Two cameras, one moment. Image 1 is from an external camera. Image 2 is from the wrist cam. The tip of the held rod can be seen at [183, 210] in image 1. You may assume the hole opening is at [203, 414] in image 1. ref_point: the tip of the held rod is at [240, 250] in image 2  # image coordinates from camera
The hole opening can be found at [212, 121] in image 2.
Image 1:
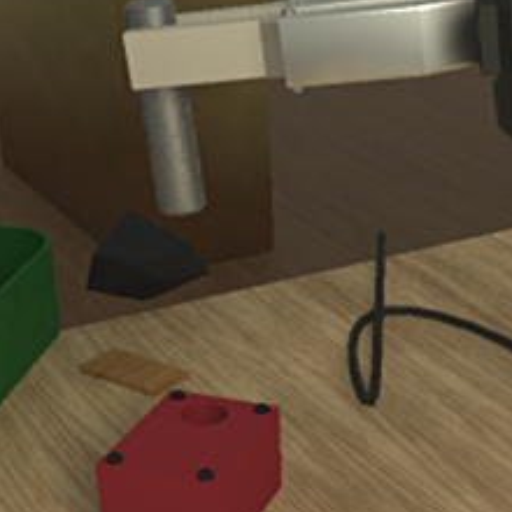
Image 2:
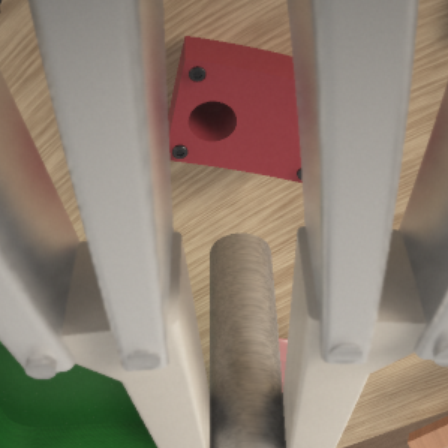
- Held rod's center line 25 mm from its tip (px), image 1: [171, 143]
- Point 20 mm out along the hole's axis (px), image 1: [201, 369]
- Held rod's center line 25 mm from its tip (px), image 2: [243, 317]
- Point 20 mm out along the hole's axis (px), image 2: [215, 142]
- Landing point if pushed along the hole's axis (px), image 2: [222, 125]
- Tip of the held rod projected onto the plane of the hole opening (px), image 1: [196, 418]
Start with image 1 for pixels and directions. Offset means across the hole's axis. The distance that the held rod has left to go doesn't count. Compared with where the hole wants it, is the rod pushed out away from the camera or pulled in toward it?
Pulled in
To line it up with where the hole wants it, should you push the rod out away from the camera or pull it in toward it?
Push out
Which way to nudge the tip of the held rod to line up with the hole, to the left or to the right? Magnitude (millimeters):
3.0 mm right
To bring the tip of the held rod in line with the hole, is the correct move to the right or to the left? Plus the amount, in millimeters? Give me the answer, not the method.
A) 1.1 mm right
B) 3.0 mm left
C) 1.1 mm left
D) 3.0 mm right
D
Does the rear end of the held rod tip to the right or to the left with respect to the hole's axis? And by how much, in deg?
5.7° left
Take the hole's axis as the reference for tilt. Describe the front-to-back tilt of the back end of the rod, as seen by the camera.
Leaning away from the camera
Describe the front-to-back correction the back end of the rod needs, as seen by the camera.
Leaning toward the camera
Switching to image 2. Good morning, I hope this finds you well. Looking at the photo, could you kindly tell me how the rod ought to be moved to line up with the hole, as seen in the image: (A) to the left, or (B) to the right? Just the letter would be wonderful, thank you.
A
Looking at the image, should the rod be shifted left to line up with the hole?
Yes
